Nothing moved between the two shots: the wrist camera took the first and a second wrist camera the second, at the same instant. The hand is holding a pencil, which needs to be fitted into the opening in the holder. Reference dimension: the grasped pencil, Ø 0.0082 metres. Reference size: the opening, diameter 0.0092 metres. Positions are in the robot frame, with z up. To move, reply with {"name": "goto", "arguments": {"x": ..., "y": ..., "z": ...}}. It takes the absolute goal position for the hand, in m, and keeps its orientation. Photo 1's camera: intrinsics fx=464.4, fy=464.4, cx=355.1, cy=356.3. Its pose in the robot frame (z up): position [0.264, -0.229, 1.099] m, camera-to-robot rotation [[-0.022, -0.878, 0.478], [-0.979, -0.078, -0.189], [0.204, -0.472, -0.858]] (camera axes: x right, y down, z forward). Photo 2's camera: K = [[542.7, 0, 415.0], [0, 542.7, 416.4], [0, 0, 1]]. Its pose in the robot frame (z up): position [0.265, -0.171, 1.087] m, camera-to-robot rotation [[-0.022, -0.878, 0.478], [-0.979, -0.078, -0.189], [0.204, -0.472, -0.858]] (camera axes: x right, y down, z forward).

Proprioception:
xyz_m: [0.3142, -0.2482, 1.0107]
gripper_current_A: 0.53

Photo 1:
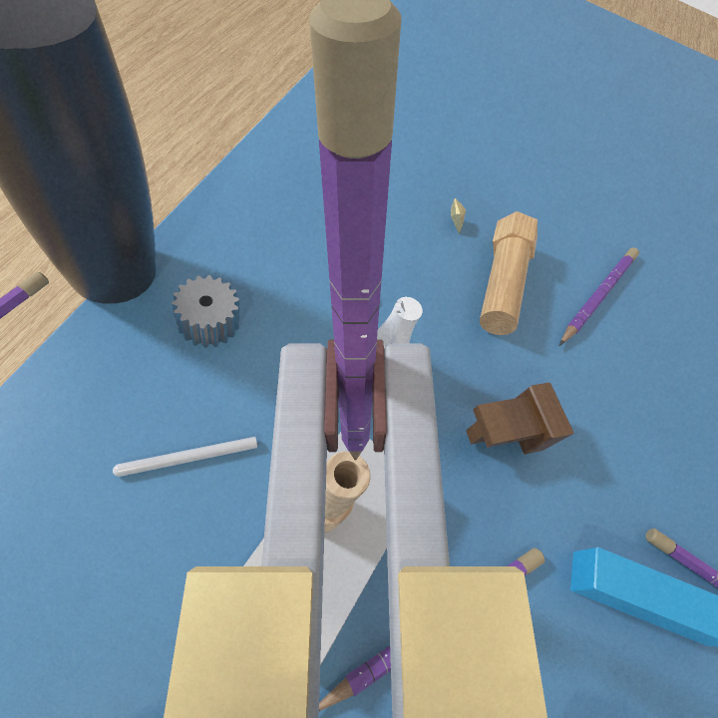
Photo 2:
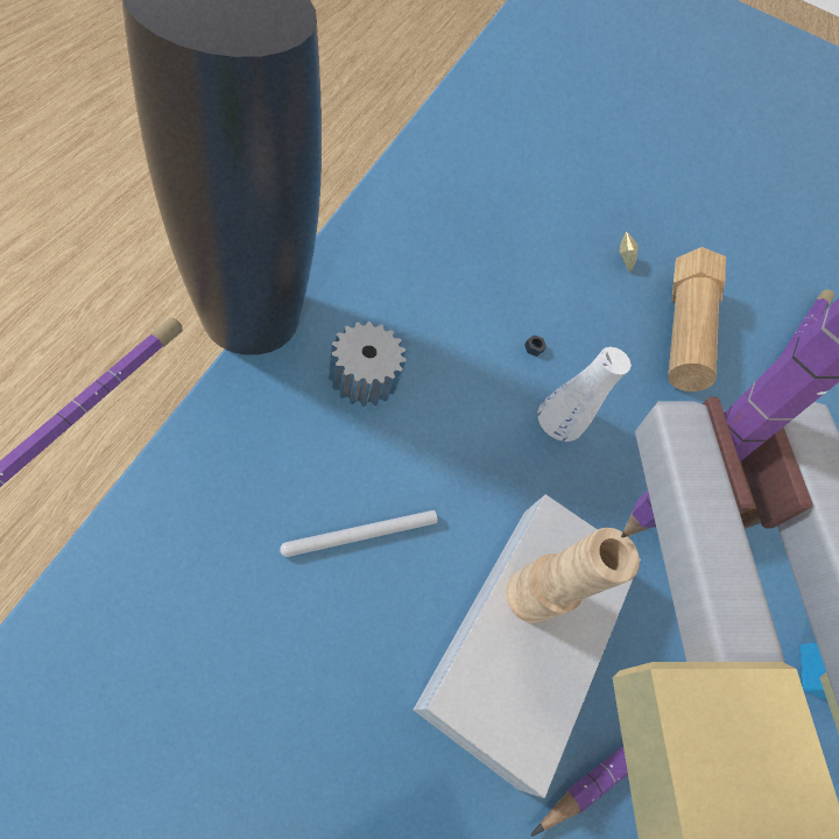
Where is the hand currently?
[0.3142, -0.2482, 1.0107]
